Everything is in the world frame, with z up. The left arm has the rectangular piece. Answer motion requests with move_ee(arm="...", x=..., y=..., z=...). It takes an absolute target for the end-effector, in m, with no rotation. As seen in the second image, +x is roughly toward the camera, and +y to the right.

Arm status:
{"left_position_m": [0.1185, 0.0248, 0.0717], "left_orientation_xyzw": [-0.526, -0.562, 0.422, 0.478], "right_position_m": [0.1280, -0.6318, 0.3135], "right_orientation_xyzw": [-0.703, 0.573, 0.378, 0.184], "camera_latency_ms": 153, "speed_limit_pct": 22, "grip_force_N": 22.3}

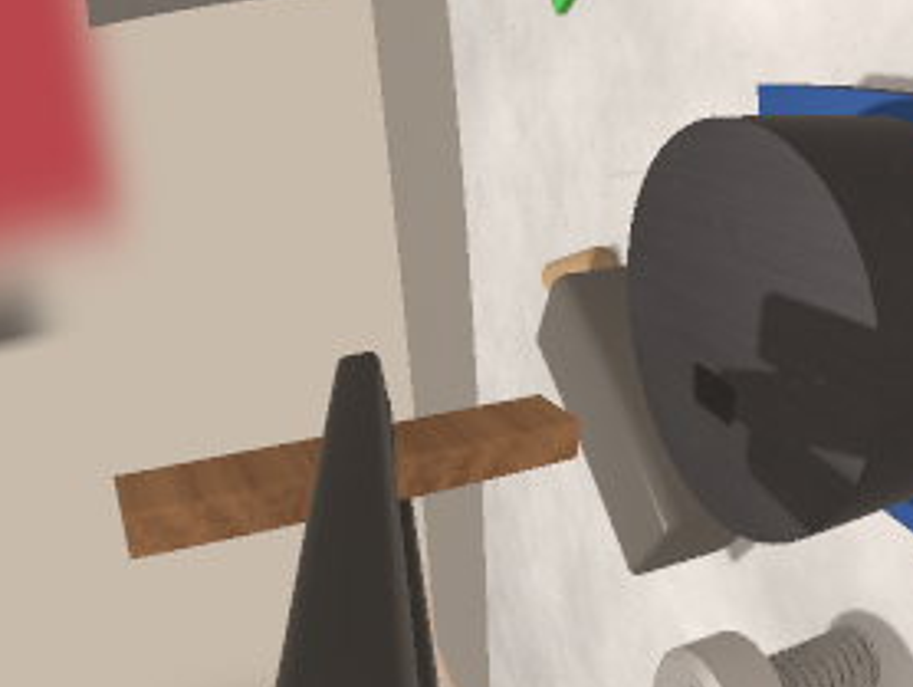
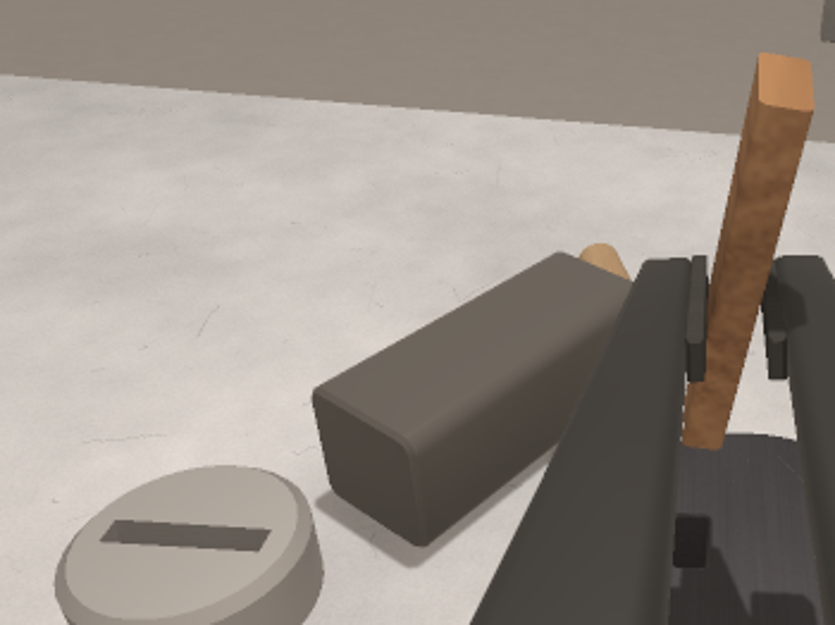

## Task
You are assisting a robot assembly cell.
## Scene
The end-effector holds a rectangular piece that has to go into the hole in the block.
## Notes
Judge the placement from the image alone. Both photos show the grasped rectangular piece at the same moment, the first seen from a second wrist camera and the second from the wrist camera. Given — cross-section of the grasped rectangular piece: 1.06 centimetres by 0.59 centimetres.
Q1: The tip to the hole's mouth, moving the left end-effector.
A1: move_ee(arm="left", x=0.1180, y=0.0243, z=0.0457)
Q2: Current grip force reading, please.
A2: 22.3 N
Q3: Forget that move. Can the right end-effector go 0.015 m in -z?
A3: move_ee(arm="right", x=0.1280, y=-0.6318, z=0.2985)
